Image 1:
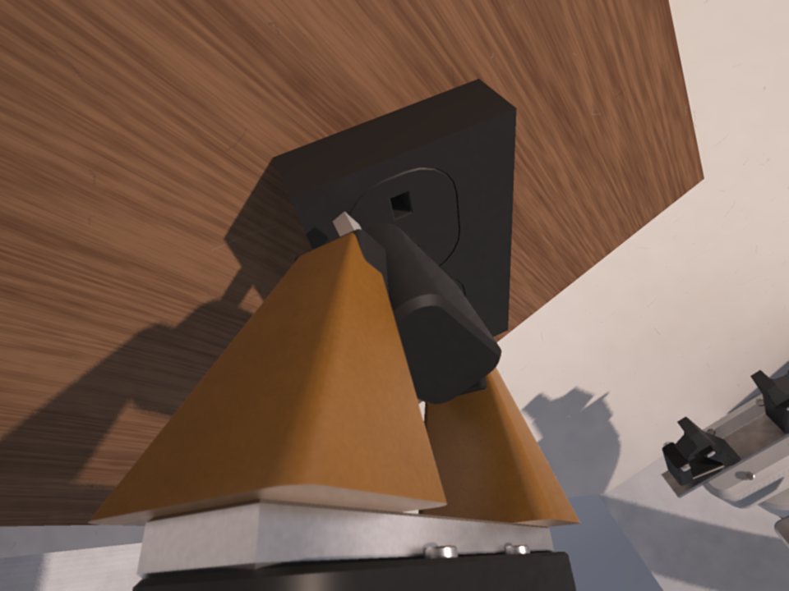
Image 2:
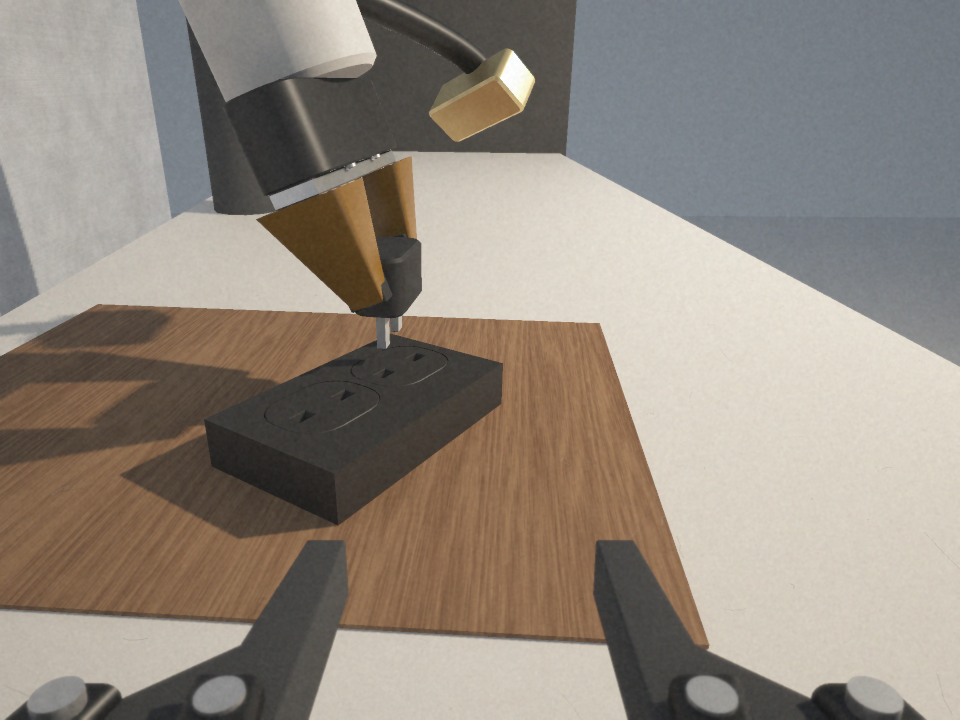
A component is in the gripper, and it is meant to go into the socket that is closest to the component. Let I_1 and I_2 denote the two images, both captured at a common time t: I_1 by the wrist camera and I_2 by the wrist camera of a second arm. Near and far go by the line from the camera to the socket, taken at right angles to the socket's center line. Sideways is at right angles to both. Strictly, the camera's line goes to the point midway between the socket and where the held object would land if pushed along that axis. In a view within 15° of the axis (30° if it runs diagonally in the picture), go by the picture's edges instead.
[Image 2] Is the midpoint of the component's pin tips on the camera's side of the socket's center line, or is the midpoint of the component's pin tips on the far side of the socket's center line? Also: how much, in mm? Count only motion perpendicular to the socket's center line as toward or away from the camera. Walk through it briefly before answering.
Image 2: leading end at (390, 338), socket at (400, 364)
Image 1: leading end at (369, 242), socket at (406, 233)
Let g be the gap along the axis, d the offset away from image 2's camera, and s the offset to the right in image 2
s ≈ -4.1 mm
In image 2 it looks 12.3 mm out along the axis: 0.92 g + 0.4 d = 12.3
In image 1 it looks -3.7 mm out along the axis: 0.72 g - 0.64 d - 0.28 s = -3.7
Solving: g = 6.8 mm, d = 15.2 mm
So: 15.2 mm to the far side

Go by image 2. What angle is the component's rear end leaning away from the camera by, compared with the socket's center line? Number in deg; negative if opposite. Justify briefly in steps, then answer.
If it were straight, the component would be seen about 69° from end-on
It's seen about 69° from end-on
Its rear end leans 69 - 69 = 0°
So: 0

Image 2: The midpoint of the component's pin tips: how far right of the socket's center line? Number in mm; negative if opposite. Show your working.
Leading end at (390, 338), socket at (400, 364)
Gap along the axis ≈ 6.8 mm
Pushed straight in, it lands at (390, 351)
Its miss has a component of 9.2 px left
Scale that way ≈ 2.22 px/mm
Offset = 9.2 / 2.22 = 4.1 mm
So: -4.1

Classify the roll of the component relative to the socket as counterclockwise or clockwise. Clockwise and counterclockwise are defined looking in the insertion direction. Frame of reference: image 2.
counterclockwise
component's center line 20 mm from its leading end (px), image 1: (396, 291)
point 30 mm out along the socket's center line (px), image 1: (452, 302)
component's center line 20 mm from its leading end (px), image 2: (388, 296)
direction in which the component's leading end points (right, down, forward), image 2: [-0.02, 0.92, 0.39]
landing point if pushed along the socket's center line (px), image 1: (361, 227)

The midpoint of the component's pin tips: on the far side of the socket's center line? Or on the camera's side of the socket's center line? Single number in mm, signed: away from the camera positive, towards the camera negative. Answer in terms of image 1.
-11.8

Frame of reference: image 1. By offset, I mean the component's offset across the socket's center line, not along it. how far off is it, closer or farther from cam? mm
closer, 11.8 mm
